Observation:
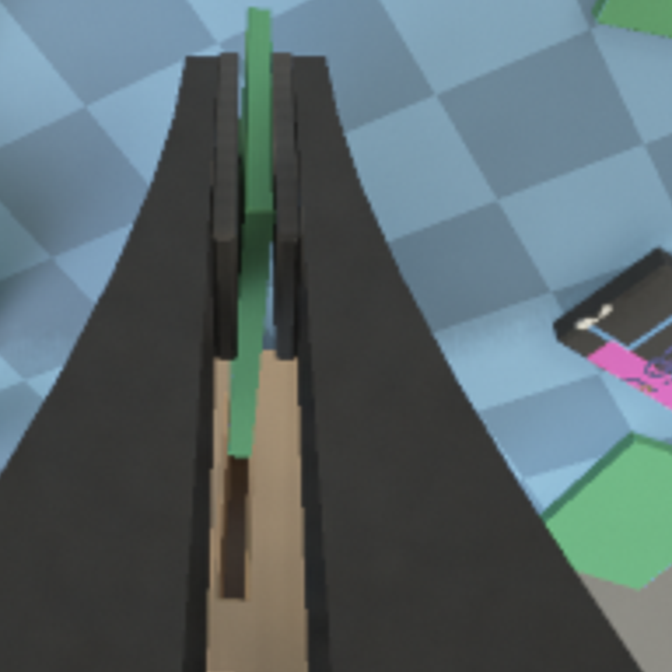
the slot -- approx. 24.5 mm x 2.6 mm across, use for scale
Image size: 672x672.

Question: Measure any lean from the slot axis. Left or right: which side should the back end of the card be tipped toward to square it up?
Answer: Left
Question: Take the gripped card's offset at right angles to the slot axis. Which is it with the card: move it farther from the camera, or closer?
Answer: Move it closer to the camera, 1 mm.
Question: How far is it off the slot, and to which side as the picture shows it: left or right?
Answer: 1 mm to the right
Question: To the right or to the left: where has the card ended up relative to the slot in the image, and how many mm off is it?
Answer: To the right, 1 mm
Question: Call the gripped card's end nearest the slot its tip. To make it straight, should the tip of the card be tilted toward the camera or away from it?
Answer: The tip should be tilted 5° toward the camera.
